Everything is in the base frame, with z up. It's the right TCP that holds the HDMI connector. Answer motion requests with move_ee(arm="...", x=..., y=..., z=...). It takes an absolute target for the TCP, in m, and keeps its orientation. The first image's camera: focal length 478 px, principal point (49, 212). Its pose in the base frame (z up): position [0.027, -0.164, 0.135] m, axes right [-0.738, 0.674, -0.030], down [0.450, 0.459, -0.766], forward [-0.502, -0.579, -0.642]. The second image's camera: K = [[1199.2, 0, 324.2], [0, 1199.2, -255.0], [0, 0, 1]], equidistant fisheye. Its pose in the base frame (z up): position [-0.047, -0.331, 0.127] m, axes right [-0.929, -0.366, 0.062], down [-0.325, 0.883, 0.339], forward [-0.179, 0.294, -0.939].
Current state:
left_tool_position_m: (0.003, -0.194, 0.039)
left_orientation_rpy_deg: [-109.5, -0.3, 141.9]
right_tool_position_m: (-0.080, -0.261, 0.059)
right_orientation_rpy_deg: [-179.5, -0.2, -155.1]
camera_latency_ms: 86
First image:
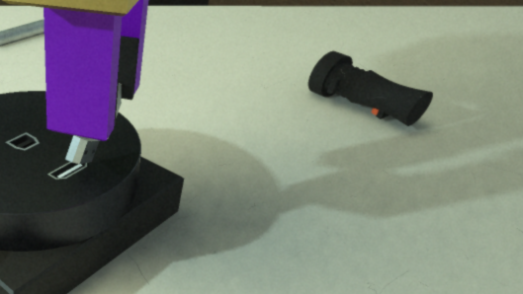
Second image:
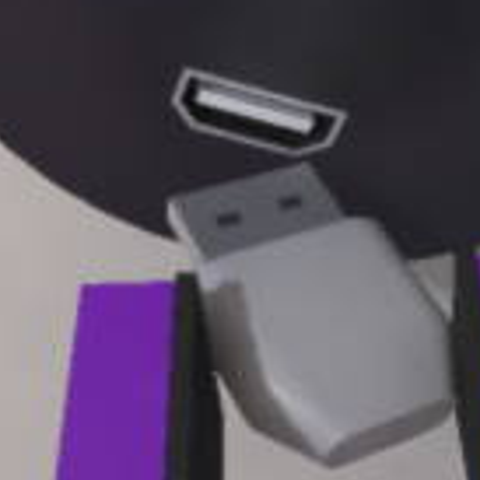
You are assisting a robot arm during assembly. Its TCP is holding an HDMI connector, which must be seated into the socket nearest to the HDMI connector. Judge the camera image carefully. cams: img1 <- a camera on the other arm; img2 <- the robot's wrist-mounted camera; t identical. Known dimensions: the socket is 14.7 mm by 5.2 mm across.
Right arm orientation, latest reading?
[-179.5, -0.2, -155.1]

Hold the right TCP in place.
move_ee(arm="right", x=-0.080, y=-0.261, z=0.059)

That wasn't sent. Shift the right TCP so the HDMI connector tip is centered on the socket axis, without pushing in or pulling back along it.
move_ee(arm="right", x=-0.080, y=-0.266, z=0.059)
